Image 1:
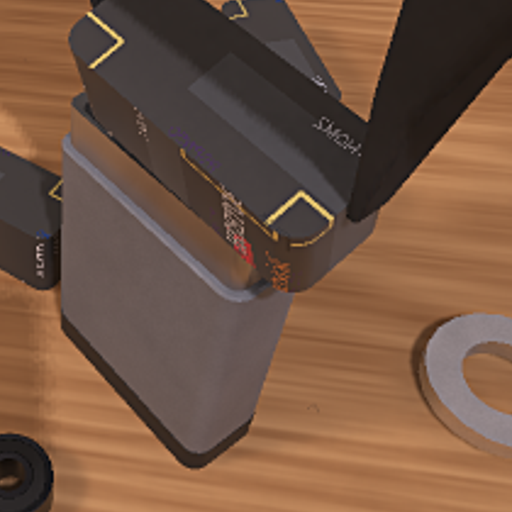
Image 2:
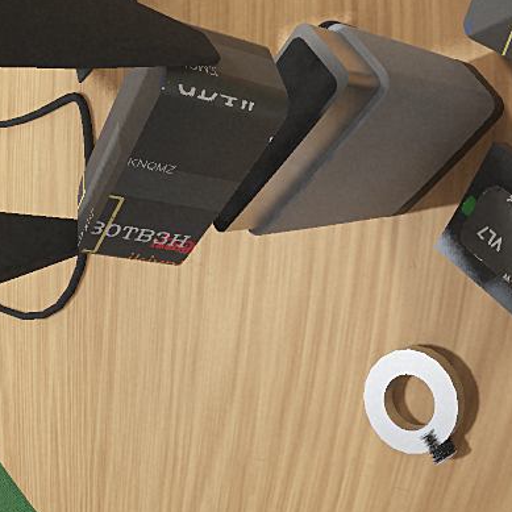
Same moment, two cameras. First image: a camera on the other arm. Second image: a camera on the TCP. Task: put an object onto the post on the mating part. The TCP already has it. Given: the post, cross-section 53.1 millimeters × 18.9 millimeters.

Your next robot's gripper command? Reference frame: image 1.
Tilt the object's tail end 8.1° right and 17.6° away from the camera, pivoting on its leading end. Move the object 7.8 mm left and 6.2 mm away from the camera. Then slide it straight on.

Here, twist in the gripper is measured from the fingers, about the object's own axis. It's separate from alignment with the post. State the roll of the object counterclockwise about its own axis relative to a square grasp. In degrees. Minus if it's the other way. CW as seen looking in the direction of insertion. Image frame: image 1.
-0.8

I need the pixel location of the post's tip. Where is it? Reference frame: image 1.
(183, 152)

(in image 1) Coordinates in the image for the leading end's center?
(223, 159)

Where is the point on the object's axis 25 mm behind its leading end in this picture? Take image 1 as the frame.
(216, 91)

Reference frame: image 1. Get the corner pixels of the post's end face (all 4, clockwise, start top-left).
(65, 101), (132, 65), (317, 210), (246, 258)

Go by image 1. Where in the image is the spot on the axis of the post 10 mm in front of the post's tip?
(188, 116)

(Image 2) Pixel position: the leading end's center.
(218, 164)

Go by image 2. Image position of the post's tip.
(260, 135)

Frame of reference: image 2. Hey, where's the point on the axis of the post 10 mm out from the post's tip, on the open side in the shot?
(228, 133)

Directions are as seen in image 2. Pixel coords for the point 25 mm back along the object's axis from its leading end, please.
(115, 143)

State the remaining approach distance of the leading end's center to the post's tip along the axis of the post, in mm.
6.1 mm

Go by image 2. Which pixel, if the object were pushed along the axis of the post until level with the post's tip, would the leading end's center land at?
(237, 164)

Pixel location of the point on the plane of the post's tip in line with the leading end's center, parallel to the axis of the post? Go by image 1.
(219, 180)

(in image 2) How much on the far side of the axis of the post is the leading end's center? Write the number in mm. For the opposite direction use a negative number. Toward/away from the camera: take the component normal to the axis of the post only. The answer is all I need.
7.3

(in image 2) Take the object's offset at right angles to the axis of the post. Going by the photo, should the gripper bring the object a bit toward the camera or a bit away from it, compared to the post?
A bit toward the camera, 7.3 mm.

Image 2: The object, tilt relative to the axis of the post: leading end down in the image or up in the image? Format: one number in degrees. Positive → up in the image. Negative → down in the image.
-10.6

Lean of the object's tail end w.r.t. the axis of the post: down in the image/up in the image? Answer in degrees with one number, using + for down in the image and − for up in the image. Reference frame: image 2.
-10.6
